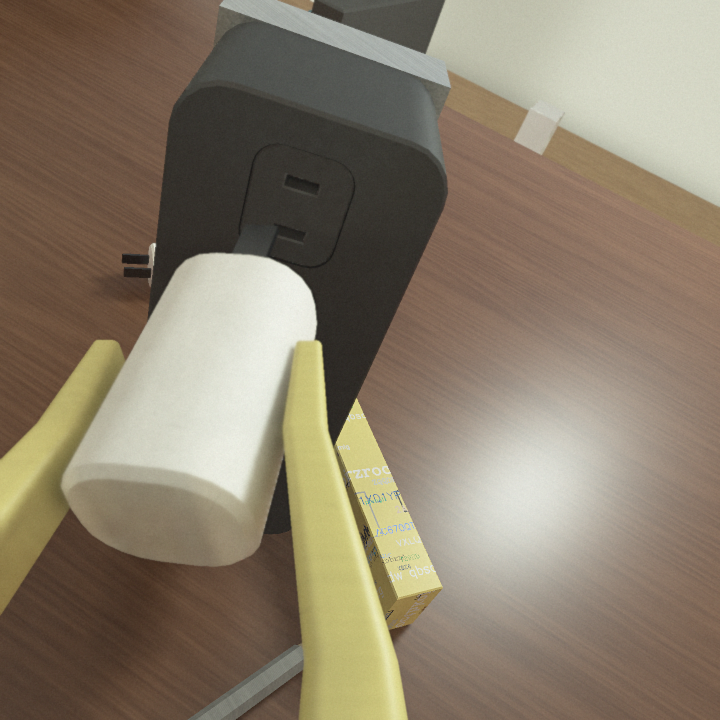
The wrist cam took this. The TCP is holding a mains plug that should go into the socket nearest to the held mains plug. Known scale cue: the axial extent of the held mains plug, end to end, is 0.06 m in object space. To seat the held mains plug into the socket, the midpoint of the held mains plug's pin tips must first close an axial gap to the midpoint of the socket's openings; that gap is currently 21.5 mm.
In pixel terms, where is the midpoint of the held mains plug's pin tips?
[267, 254]
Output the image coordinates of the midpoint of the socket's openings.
[295, 210]
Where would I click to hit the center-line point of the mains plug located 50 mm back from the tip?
[184, 464]
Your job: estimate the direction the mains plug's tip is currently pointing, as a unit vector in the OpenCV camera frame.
[0.13, -0.72, 0.69]
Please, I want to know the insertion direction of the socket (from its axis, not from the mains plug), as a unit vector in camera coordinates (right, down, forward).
[0.03, -0.67, 0.74]
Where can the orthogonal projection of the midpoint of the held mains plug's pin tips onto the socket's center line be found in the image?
[283, 263]
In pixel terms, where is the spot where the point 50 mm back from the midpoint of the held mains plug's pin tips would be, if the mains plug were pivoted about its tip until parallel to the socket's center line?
[215, 452]
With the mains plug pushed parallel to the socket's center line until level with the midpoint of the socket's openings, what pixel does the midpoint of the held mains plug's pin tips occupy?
[280, 202]
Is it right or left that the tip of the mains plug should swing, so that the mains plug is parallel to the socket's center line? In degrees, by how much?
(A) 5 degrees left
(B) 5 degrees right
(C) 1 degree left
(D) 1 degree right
A
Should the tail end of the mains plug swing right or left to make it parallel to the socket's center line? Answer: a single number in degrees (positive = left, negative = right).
-5
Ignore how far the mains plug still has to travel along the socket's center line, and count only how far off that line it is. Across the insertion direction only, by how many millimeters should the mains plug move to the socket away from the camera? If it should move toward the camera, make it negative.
+1 mm
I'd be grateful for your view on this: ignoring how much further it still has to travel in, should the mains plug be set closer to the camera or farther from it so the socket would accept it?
farther
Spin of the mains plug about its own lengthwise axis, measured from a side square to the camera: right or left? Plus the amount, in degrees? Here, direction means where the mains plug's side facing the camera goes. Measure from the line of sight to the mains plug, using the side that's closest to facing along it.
left, 25 degrees
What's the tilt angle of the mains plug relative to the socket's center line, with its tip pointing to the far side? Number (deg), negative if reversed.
-5
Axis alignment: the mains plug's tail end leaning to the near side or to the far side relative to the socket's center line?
far side
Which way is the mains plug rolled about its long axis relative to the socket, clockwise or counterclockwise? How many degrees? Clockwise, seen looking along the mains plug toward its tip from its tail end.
counterclockwise, 19 degrees
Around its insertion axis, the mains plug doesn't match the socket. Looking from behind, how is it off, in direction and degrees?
Counter-clockwise by 19°
